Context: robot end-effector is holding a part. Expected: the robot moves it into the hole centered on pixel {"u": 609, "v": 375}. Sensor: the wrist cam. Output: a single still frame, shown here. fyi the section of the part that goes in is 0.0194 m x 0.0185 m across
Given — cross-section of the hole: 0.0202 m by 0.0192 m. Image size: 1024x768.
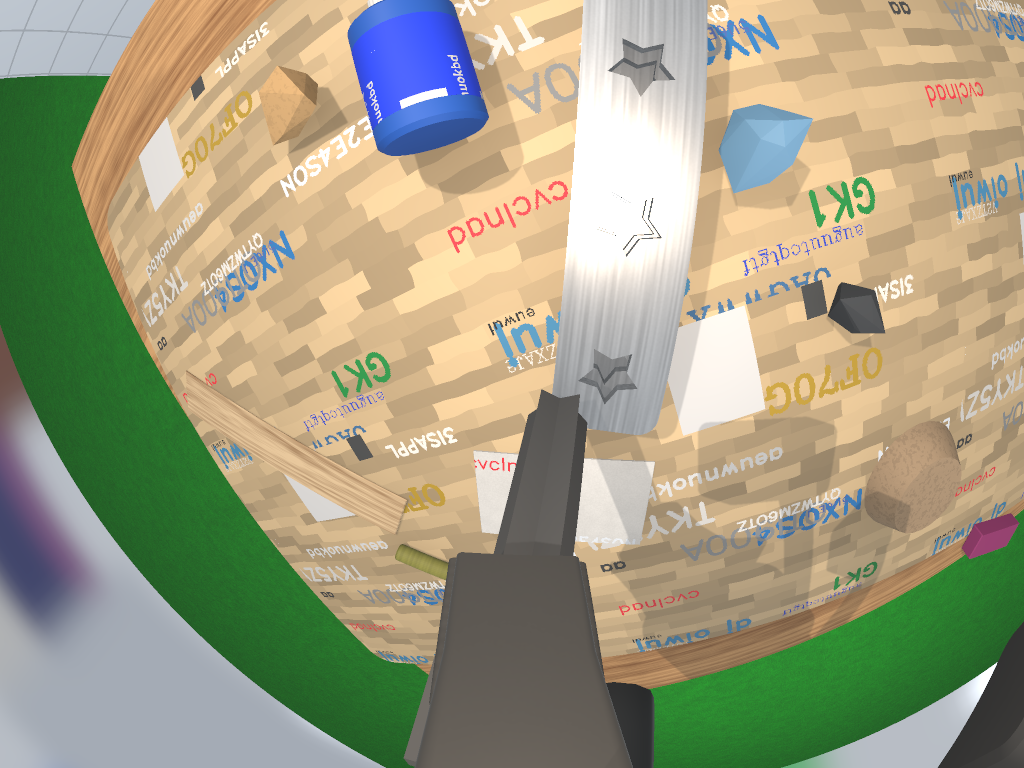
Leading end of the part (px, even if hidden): (558, 409)
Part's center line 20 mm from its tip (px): (551, 455)
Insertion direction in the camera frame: [0.19, -0.40, 0.89]
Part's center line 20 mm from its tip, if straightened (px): (552, 441)
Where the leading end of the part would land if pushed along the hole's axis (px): (561, 397)
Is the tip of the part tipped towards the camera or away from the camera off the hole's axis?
Towards
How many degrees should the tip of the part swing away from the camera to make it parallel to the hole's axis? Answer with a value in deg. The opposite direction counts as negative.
14
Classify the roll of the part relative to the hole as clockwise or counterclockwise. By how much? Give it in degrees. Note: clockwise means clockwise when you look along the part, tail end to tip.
0 degrees
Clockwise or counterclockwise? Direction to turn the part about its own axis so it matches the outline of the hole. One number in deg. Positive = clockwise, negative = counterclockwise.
0
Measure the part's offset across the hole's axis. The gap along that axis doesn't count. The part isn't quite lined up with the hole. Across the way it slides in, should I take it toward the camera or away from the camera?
toward
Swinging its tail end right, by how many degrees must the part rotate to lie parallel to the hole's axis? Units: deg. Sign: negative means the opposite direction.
0
